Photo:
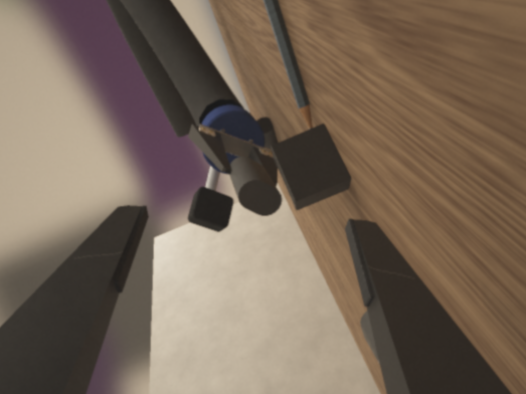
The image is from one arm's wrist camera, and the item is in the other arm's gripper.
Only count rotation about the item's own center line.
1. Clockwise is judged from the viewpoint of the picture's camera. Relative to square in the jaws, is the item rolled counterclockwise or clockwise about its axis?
Clockwise
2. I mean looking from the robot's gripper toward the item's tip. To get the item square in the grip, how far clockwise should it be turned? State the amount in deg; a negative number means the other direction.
9.7
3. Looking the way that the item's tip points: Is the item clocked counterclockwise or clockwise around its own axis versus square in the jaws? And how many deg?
Counterclockwise, 9.7°
